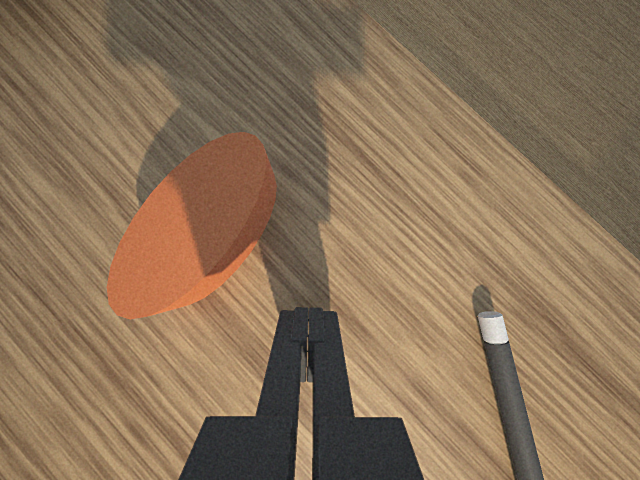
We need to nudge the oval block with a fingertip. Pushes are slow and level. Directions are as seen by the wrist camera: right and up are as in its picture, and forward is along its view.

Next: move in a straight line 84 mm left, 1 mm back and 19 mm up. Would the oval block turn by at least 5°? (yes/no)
yes

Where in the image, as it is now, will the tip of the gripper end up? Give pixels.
(129, 285)

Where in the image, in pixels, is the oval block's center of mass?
(207, 227)

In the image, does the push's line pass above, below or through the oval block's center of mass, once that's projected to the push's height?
Below it
